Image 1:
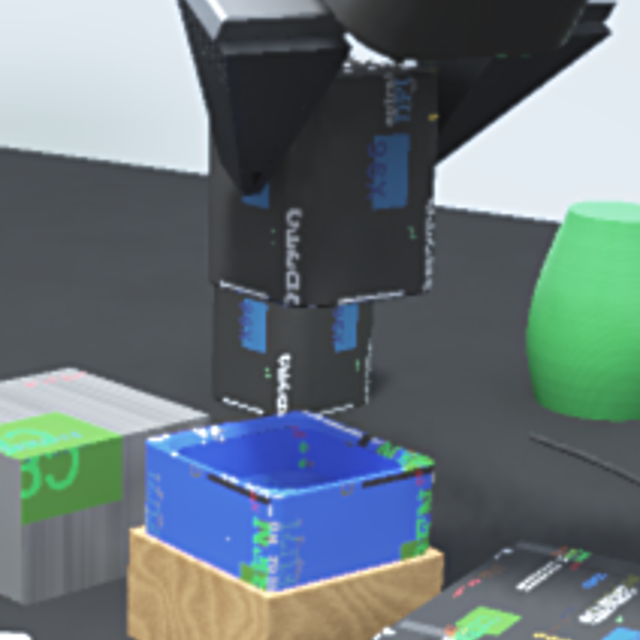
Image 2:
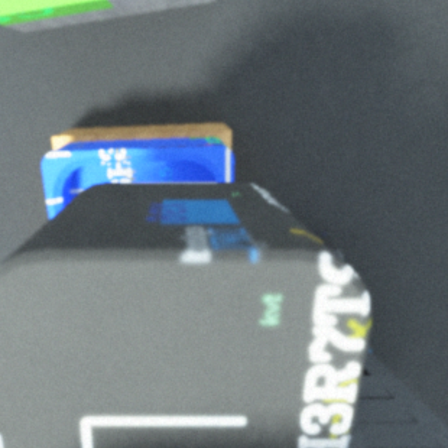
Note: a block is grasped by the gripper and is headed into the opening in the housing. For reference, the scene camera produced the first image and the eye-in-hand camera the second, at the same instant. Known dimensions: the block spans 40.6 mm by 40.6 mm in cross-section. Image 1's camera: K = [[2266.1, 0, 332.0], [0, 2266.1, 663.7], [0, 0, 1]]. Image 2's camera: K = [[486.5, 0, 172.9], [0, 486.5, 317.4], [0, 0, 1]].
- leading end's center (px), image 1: (319, 286)
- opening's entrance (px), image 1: (289, 451)
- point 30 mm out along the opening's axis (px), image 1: (295, 323)
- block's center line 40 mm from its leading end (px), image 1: (322, 104)
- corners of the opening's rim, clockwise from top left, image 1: (161, 442), (302, 415), (418, 461), (275, 492)
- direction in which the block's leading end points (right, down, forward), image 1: [-0.02, 0.94, 0.35]
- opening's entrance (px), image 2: (142, 242)
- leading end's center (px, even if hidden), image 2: (173, 284)
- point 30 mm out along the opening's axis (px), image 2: (135, 284)
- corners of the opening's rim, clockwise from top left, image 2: (55, 166), (219, 160), (219, 309), (76, 314)
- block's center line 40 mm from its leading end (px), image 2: (173, 390)
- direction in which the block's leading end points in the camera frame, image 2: [0.00, -0.40, 0.92]
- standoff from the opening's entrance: 36.9 mm
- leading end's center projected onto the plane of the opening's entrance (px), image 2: (173, 233)
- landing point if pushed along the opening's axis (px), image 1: (311, 443)
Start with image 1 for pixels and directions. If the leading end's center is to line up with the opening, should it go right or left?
left
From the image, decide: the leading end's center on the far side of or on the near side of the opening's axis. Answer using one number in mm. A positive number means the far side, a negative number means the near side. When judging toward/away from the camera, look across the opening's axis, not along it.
+7.3
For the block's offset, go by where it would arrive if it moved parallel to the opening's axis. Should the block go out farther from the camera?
No
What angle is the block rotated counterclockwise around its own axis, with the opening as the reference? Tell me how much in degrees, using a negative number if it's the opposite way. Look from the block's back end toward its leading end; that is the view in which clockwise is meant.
-2.1
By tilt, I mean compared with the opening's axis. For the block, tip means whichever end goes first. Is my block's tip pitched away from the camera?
No.
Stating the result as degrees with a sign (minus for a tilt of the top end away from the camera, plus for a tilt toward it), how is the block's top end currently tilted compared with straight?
-2.0°
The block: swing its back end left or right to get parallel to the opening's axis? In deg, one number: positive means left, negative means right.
-1.6
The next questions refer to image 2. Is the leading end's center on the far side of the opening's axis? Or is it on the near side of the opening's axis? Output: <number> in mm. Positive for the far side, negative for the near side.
-3.6
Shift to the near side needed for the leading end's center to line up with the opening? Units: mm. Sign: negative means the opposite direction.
-3.6
